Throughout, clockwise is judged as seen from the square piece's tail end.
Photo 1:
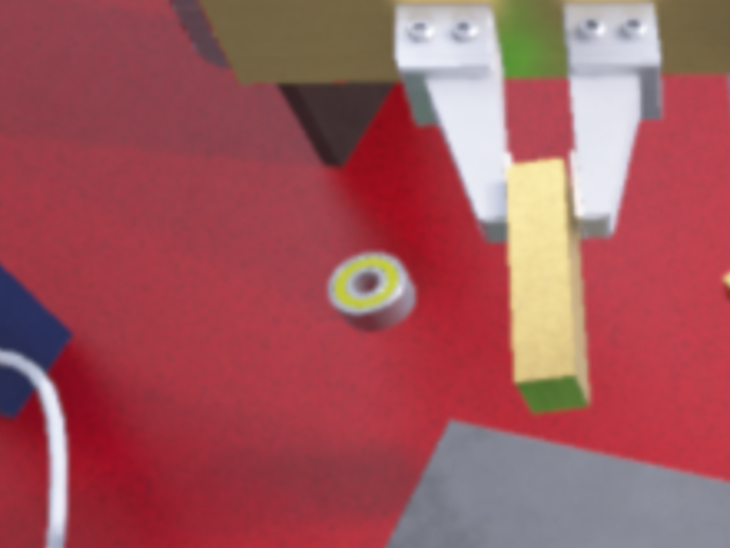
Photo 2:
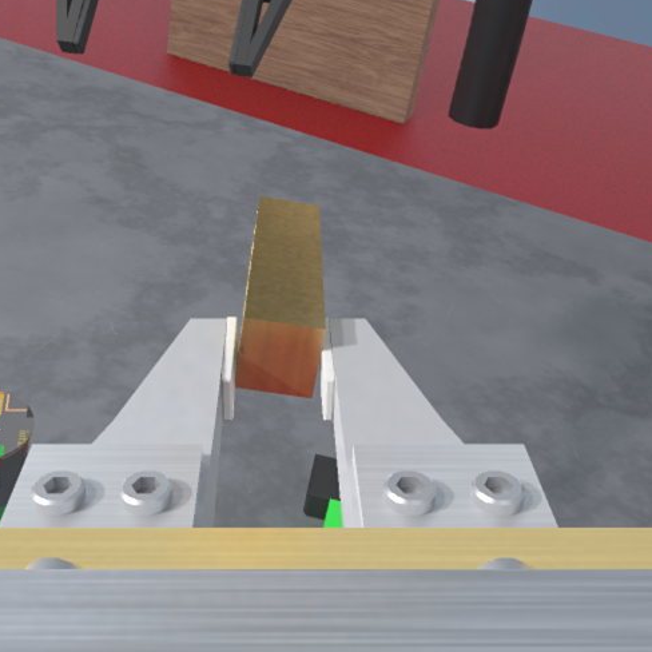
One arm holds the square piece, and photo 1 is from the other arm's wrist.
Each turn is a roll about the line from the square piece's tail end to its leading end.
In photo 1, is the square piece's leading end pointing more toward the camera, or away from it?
toward
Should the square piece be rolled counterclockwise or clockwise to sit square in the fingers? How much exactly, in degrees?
counterclockwise, 8.6 deg
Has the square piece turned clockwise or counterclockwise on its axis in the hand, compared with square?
clockwise
